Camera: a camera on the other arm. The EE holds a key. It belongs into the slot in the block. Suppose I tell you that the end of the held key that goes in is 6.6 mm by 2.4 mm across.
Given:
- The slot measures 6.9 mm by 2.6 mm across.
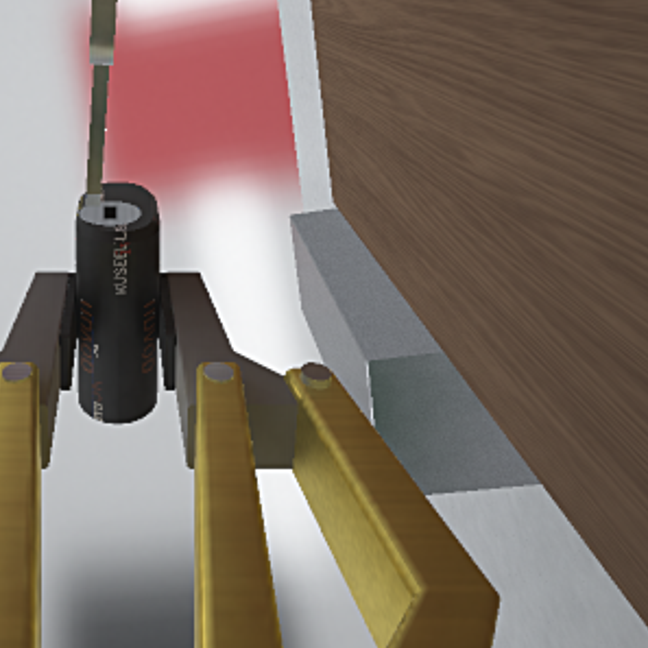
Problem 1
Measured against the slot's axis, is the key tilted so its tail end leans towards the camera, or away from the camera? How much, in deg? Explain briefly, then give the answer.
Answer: If it were straight, the key would be seen about 68° from end-on
It's seen about 68° from end-on
Its tail end leans 68 - 68 = 0°
Answer: 0°
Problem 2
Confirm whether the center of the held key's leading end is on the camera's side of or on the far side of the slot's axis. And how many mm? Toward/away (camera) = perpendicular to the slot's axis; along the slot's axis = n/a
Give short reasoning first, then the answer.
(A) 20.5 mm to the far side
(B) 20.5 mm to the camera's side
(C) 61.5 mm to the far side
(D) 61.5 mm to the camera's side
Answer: Tip at (93, 203), slot at (110, 213)
Gap along the axis ≈ 10.2 mm
Pushed straight in, it lands at (93, 259)
Its miss has a component of 46.3 px towards the camera
Scale that way ≈ 2.26 px/mm
Offset = 46.3 / 2.26 = 20.5 mm
Answer: B
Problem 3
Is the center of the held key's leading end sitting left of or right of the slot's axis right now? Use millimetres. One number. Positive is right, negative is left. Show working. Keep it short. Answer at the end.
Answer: Tip at (93, 203), slot at (110, 213)
Gap along the axis ≈ 10.2 mm
Pushed straight in, it lands at (93, 259)
Its miss has a component of 16.6 px left
Scale that way ≈ 5.35 px/mm
Offset = 16.6 / 5.35 = 3.1 mm
Answer: -3.1
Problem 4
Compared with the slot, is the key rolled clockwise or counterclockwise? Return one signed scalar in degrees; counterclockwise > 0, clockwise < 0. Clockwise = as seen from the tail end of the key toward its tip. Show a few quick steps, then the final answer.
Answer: Across its tip, its midline runs from (85, 203) to (100, 204)
Matched to the slot, that would run from (85, 203) to (100, 204)
So it's rolled about 0°
Answer: 0
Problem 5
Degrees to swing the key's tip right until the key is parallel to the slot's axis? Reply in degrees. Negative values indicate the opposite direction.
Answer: 4
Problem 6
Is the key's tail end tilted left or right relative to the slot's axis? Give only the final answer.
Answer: Right
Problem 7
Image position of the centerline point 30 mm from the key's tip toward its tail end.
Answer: (104, 21)
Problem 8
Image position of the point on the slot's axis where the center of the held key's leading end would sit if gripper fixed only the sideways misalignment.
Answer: (109, 165)
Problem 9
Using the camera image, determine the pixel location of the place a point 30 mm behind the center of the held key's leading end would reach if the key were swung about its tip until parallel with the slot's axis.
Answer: (91, 21)
